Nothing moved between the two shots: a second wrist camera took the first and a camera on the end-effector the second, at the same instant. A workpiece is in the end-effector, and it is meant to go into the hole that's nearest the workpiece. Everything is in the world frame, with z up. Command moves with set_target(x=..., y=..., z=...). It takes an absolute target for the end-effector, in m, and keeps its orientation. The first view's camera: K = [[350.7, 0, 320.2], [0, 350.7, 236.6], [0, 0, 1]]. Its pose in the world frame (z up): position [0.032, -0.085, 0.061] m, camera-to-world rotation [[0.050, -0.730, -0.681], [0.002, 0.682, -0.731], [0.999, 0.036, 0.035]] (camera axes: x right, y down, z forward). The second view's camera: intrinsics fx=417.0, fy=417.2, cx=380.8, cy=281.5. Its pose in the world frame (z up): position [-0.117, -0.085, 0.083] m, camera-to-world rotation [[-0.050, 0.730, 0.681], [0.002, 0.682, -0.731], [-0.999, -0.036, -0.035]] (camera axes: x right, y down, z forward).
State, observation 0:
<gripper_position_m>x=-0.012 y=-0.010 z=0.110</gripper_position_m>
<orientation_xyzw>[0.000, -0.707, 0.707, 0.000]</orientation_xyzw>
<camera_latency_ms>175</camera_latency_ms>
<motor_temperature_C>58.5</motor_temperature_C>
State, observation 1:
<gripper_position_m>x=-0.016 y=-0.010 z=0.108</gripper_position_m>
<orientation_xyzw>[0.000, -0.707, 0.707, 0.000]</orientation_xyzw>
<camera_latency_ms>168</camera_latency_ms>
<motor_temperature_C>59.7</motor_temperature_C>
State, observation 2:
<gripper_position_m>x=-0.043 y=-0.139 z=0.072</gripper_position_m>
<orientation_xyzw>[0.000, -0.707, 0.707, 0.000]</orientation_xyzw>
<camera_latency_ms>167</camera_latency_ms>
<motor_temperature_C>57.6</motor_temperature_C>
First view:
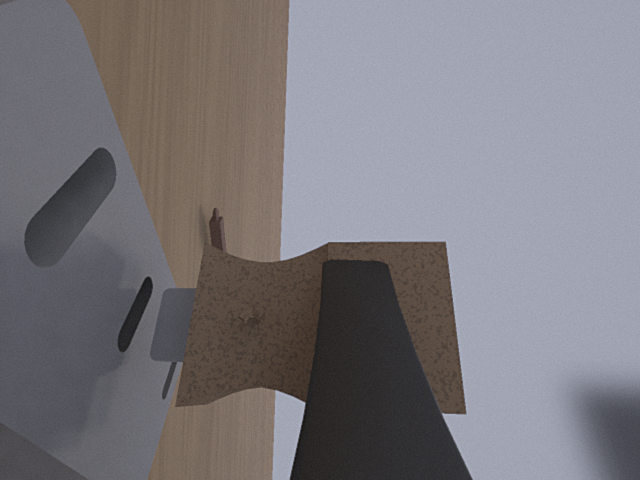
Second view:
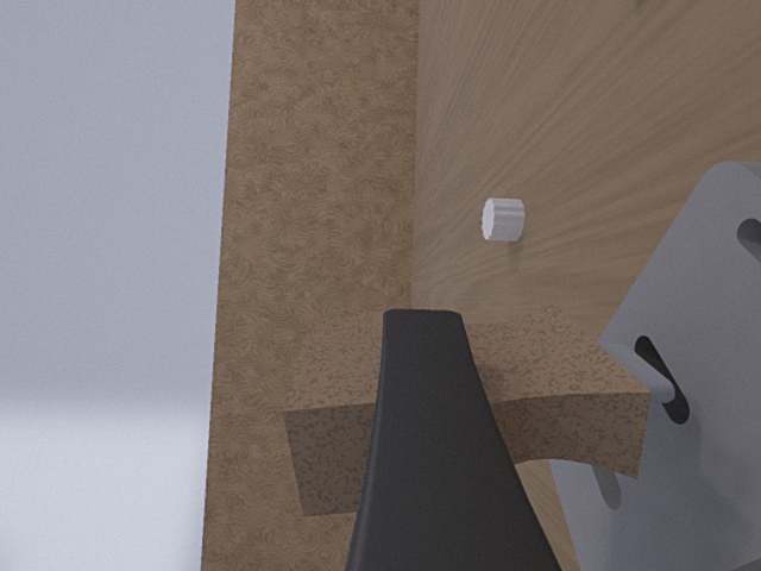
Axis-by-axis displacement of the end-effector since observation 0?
x=-0.031 y=-0.129 z=-0.038
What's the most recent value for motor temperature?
57.6 C
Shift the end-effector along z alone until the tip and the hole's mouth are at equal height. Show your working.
Now at x=-0.043 y=-0.139 z=0.072
Move by x=0.000 y=0.000 z=-0.005
x: -0.043 + 0.000 = -0.043
y: -0.139 + 0.000 = -0.139
z: 0.072 - 0.005 = 0.067
Final answer: set_target(x=-0.043, y=-0.139, z=0.067)
